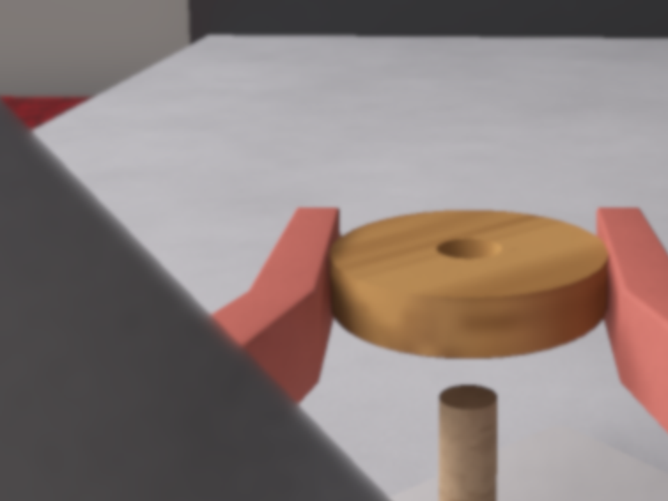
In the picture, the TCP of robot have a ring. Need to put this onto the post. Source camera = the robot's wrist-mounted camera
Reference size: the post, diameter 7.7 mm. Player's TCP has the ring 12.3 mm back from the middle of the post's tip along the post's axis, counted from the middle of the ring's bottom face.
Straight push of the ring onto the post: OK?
Yes. It's lined up and straight, so push it straight on.
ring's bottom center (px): (469, 305)
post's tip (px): (468, 396)
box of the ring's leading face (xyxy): [331, 260, 606, 360]
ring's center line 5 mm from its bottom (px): (468, 267)
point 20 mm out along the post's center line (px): (468, 247)
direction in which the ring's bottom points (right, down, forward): [0.00, 0.99, 0.16]
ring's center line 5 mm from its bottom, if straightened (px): (469, 267)
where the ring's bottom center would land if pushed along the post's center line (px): (468, 396)
